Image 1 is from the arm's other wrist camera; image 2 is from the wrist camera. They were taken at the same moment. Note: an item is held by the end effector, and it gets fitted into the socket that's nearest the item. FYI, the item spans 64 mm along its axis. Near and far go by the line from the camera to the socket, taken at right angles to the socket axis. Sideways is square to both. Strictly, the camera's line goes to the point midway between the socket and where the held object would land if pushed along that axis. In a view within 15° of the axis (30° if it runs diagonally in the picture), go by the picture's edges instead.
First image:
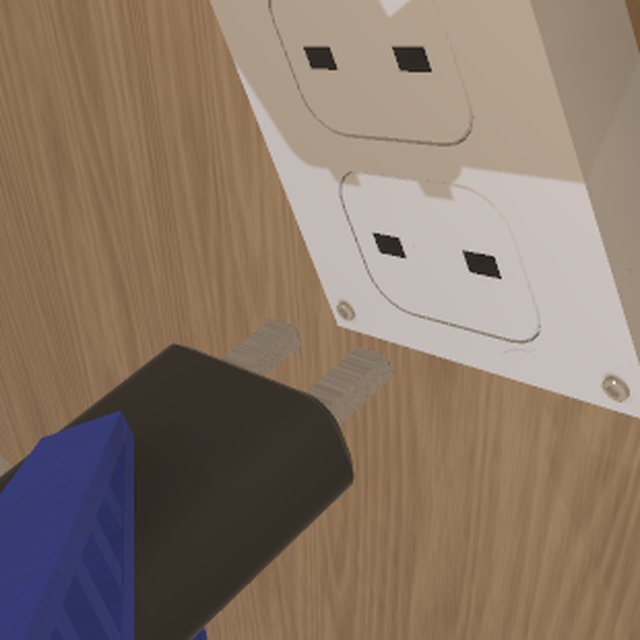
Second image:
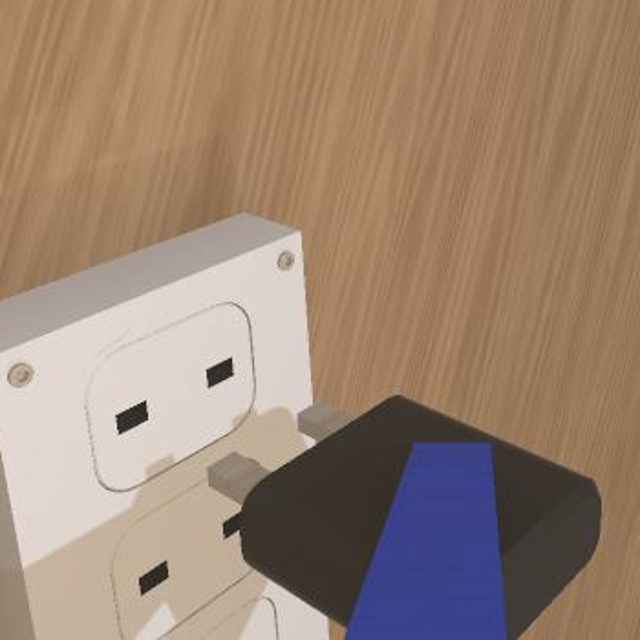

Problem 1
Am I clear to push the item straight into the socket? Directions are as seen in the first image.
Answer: Yes. It's lined up and straight, so guide it straight in.
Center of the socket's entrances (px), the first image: [433, 254]
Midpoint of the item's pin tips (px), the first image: [330, 343]
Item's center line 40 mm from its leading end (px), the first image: [154, 494]
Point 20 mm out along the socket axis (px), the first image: [361, 316]
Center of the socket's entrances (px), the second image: [178, 394]
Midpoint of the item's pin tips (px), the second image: [265, 439]
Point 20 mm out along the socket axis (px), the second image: [239, 426]
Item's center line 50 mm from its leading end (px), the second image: [465, 545]
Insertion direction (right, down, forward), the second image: [-0.80, -0.18, 0.57]
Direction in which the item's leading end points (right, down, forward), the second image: [-0.80, -0.19, 0.57]
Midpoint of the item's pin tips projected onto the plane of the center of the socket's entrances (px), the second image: [178, 393]
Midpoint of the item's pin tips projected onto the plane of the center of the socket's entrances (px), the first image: [433, 254]

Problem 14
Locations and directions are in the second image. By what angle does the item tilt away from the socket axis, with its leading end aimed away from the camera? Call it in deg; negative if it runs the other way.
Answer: 0
